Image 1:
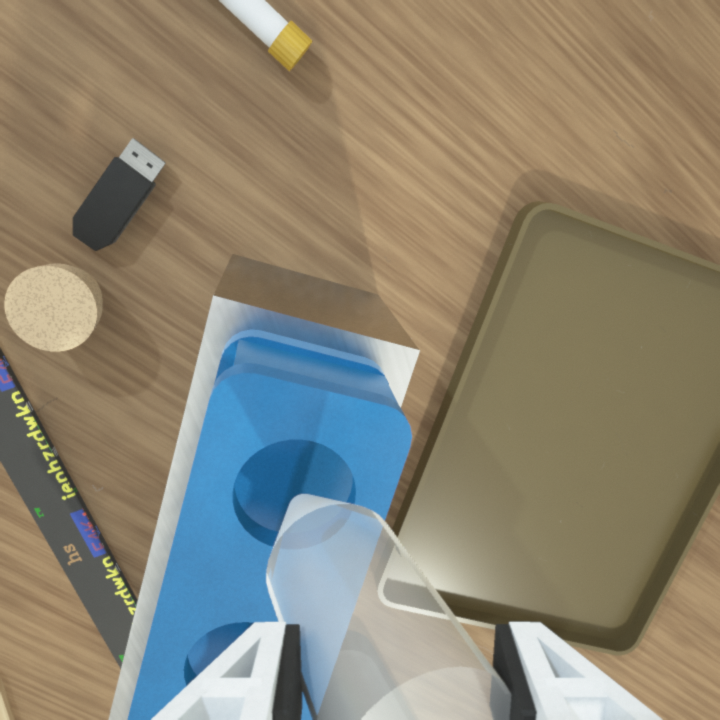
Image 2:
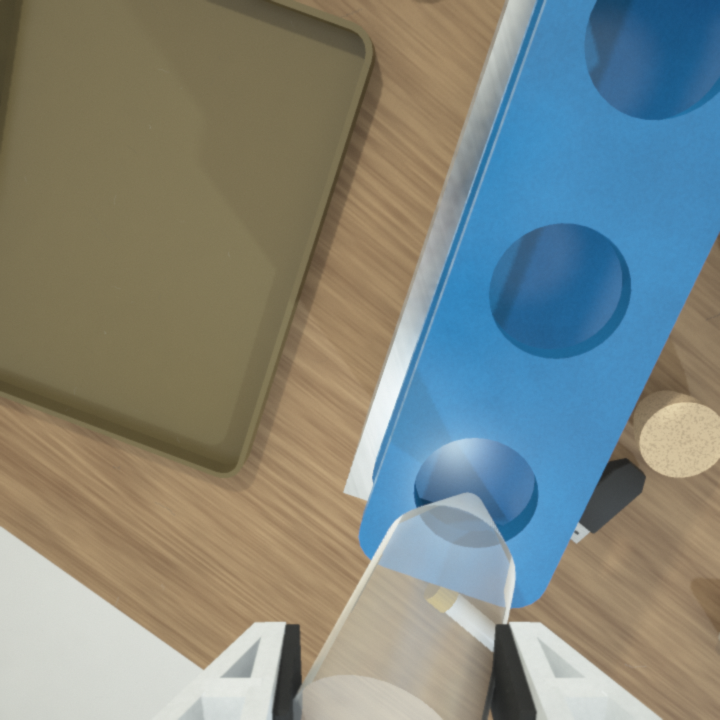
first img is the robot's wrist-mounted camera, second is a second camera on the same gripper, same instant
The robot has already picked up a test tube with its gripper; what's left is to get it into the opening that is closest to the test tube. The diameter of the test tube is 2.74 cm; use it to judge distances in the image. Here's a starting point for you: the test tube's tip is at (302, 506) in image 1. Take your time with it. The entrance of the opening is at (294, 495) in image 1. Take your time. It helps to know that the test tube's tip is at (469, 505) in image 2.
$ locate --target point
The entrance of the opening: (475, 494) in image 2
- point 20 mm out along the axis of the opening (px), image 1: (297, 541)
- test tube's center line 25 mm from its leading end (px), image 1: (333, 566)
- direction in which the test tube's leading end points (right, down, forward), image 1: [-0.33, -0.27, 0.90]
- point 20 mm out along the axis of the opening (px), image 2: (479, 540)
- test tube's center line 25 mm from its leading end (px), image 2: (446, 566)
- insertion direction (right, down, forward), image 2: [0.12, -0.30, 0.95]
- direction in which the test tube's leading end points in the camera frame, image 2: [0.33, -0.29, 0.90]
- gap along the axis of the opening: 5.5 mm
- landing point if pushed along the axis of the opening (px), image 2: (468, 494)
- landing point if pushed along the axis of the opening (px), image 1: (301, 495)
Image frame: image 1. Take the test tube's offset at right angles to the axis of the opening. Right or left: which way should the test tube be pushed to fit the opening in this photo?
It should be pushed to the left.
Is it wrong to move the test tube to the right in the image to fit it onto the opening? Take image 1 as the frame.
Yes
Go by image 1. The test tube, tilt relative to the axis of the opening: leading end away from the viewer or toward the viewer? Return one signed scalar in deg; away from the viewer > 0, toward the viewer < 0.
0
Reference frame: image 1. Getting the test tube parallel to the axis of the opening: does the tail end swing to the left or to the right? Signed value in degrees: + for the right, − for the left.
-12
